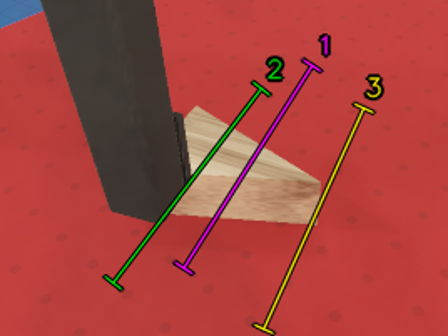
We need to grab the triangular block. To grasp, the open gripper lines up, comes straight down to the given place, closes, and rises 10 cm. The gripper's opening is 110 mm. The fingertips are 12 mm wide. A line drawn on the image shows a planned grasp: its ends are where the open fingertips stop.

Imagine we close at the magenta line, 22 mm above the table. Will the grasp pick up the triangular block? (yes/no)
no
